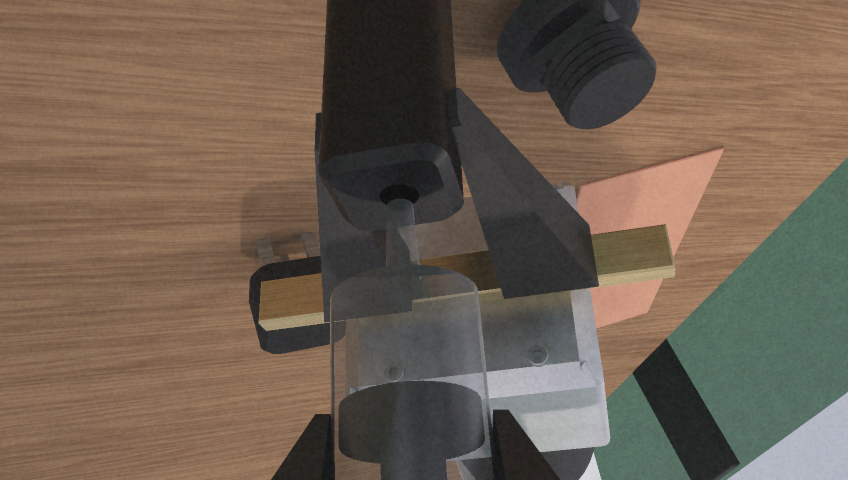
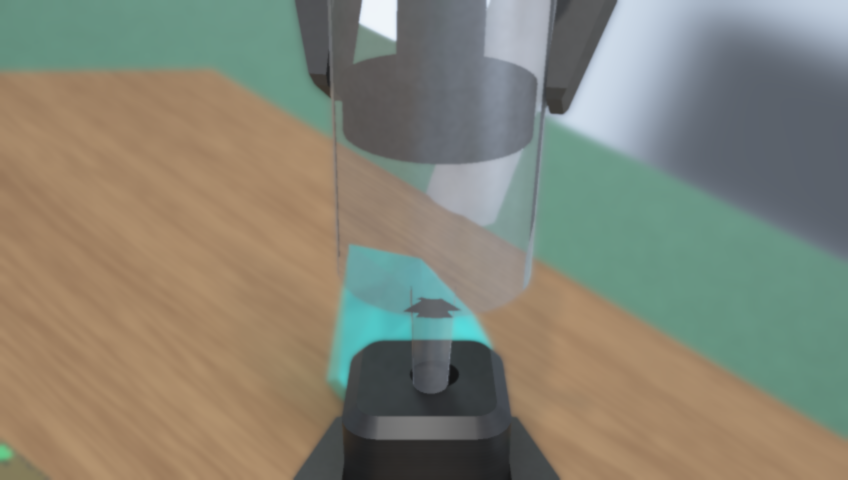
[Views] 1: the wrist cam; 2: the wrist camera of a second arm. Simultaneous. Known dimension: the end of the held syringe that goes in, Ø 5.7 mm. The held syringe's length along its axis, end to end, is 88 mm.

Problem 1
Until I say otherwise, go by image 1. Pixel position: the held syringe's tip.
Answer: (399, 205)
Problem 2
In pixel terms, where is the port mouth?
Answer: (399, 196)
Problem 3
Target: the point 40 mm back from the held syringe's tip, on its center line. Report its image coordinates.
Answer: (411, 436)
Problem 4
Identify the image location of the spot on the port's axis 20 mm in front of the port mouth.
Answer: (400, 301)
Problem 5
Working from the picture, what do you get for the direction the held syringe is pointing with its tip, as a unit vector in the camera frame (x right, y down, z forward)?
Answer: [-0.06, -0.87, 0.49]
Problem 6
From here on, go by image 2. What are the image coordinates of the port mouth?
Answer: (434, 374)
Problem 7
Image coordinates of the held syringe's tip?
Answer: (430, 382)
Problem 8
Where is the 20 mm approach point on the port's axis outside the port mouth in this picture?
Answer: (435, 239)
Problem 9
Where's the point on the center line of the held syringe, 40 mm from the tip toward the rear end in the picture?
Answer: (439, 88)
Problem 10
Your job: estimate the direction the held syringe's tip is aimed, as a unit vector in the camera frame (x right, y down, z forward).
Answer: [-0.02, 0.89, 0.46]
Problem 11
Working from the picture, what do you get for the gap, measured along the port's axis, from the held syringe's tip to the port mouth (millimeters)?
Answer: 0 mm
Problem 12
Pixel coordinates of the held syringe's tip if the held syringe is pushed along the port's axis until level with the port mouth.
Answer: (430, 384)
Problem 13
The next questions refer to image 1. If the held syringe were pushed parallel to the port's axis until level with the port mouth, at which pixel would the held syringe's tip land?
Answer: (399, 204)
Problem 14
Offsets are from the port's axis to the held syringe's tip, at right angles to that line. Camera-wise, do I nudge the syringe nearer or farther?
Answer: nearer
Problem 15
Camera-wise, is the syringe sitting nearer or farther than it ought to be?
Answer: farther
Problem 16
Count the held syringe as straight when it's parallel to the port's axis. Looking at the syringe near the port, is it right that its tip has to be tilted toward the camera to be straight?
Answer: No
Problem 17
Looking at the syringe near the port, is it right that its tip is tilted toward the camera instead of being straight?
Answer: Yes
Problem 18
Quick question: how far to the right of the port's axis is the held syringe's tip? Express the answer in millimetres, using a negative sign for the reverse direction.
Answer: 0
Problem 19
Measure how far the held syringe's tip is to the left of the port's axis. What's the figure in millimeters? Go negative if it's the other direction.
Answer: 0
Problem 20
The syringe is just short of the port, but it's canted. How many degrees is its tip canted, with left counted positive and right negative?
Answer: +2°
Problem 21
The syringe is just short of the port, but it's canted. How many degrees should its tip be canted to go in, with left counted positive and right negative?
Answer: -2°
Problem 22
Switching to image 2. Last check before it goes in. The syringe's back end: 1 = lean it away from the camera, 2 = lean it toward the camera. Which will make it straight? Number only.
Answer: 1
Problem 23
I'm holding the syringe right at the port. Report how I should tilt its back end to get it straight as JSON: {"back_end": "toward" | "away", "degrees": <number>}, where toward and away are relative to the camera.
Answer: {"back_end": "away", "degrees": 3}
